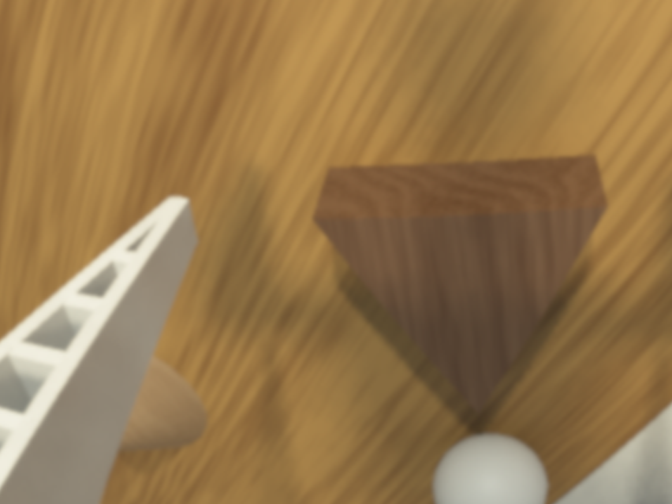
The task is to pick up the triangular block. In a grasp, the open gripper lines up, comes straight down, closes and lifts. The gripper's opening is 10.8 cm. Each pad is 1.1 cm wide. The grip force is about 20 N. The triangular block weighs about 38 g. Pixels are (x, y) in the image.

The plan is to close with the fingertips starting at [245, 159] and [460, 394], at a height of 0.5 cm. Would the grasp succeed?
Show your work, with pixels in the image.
Way in: clear.
Between the pads: nothing. They close 0.6 cm to the side of it.
Answer: No
